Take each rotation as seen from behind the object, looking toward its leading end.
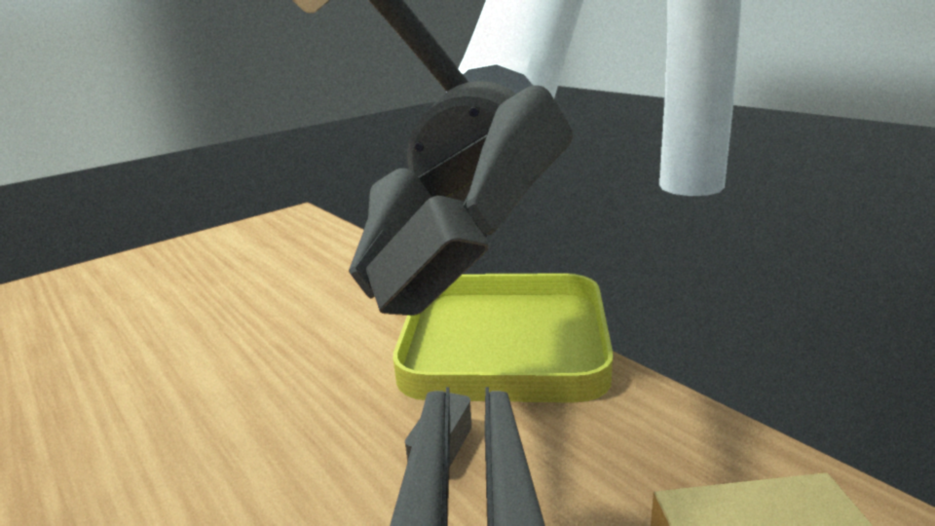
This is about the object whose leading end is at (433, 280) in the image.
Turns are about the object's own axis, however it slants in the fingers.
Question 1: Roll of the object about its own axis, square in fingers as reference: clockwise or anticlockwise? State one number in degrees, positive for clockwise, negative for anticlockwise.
16.8
